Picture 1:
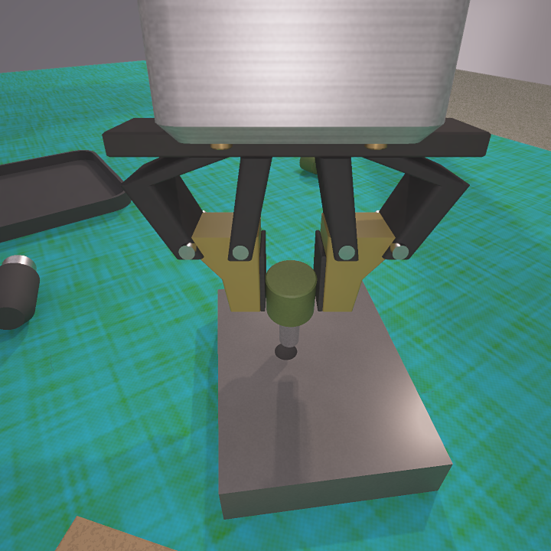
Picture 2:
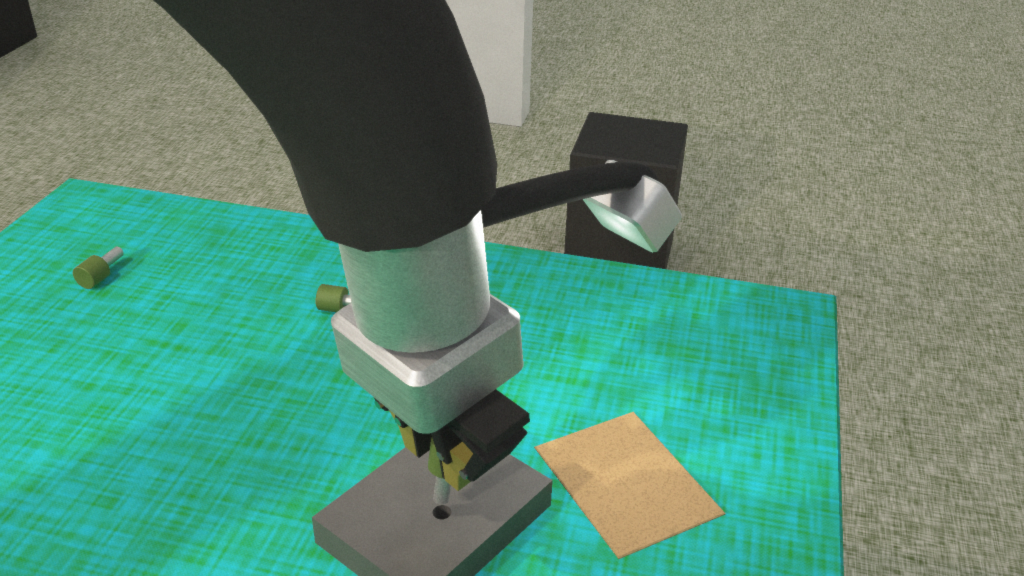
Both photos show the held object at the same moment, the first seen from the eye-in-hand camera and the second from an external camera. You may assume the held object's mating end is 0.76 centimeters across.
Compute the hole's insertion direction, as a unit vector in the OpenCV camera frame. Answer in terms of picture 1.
[0.00, 0.80, 0.61]
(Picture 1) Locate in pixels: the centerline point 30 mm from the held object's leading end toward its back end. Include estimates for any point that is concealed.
(290, 288)
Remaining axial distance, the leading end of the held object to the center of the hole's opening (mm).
7.2 mm
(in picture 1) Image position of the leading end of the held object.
(289, 339)
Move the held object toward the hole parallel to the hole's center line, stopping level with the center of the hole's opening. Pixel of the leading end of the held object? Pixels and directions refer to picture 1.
(288, 352)
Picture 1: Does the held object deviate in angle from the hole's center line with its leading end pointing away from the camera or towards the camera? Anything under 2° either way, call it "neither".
Away
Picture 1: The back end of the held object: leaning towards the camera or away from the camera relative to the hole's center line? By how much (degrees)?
Towards, 9°
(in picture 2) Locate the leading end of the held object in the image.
(440, 499)
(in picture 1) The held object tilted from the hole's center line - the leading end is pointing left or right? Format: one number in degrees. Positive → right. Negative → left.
0
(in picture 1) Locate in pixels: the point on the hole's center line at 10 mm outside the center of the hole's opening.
(286, 333)
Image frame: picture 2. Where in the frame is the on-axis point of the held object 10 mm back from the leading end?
(443, 483)
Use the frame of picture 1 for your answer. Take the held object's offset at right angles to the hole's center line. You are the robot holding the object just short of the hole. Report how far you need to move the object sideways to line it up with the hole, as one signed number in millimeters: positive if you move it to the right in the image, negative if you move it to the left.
-1.2 mm
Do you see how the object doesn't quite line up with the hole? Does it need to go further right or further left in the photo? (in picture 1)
It needs to go further left.
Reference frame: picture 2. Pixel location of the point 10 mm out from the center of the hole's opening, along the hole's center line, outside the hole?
(441, 497)
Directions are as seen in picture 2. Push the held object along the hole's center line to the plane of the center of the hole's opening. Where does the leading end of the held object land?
(441, 510)
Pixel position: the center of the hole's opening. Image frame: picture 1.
(285, 351)
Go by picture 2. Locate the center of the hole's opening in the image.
(441, 512)
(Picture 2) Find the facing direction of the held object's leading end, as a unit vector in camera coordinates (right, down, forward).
[-0.14, 0.87, 0.48]
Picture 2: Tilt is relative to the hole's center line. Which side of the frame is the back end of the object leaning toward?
Right
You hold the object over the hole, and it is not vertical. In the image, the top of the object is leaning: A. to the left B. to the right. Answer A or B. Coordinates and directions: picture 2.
B
